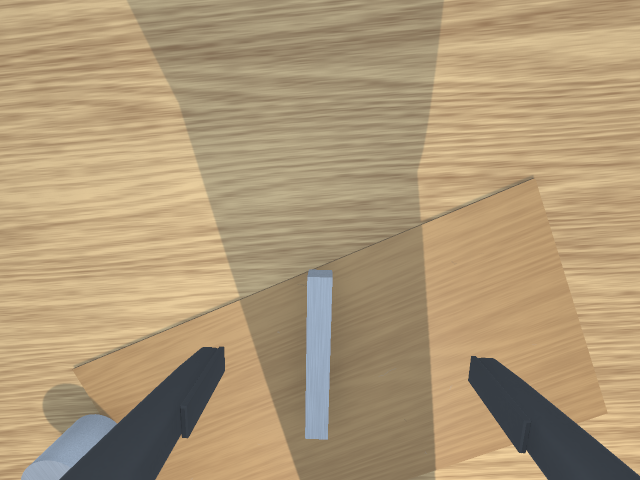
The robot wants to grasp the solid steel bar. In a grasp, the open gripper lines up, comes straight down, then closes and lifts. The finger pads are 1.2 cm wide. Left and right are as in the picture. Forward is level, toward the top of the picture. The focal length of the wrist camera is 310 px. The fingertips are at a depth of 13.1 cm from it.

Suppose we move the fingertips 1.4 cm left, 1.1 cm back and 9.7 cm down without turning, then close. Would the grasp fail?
No.
